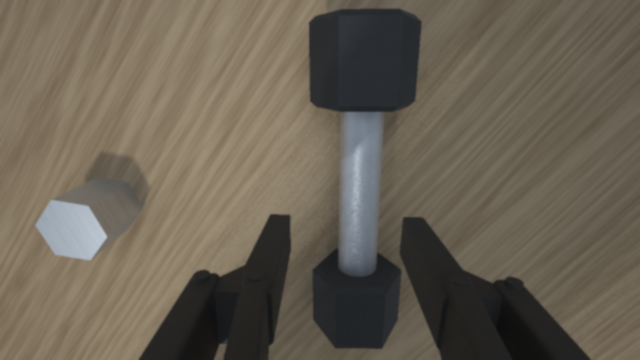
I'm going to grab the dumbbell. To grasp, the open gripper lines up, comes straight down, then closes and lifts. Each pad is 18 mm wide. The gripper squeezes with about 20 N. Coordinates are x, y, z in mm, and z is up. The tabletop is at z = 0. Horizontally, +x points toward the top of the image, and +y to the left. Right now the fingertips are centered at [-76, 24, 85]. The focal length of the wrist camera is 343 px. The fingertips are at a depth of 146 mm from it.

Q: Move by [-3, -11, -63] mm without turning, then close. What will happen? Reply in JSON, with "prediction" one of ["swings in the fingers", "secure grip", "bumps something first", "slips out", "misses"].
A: {"prediction": "secure grip"}
